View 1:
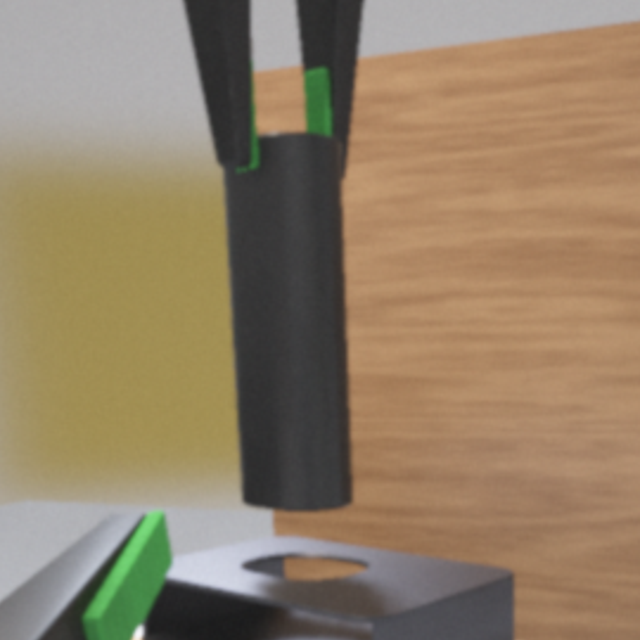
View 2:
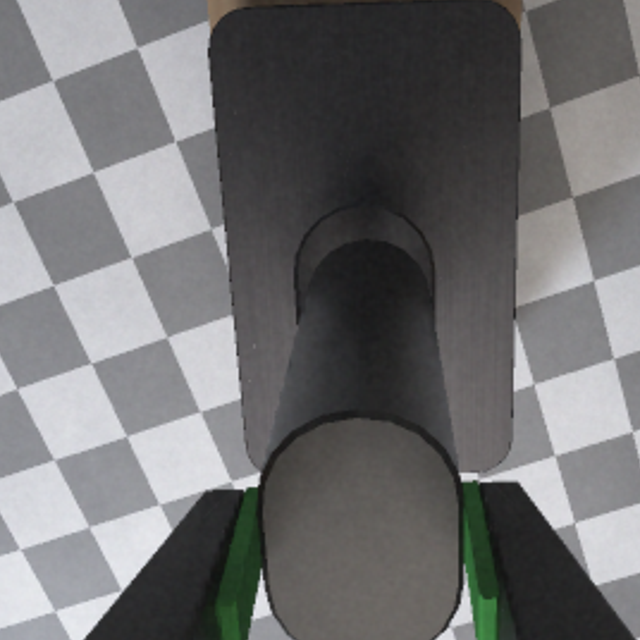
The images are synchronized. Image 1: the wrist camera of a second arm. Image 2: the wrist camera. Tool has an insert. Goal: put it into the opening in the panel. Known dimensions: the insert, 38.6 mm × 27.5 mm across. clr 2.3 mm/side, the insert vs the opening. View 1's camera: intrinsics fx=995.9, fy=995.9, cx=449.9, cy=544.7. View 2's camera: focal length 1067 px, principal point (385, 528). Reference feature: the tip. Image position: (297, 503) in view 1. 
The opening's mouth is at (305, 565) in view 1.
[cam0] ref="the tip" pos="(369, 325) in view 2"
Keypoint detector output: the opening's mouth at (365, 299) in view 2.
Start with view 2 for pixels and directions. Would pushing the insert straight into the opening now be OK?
Yes. It's lined up and straight, so guide it straight in.
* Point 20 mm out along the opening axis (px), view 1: (302, 503)
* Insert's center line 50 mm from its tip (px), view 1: (290, 343)
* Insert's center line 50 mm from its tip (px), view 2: (367, 400)
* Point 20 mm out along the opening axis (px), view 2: (364, 322)
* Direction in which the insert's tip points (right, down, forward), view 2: [0.00, -0.44, 0.90]
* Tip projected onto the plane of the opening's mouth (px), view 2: (370, 302)
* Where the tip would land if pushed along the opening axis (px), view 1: (300, 565)
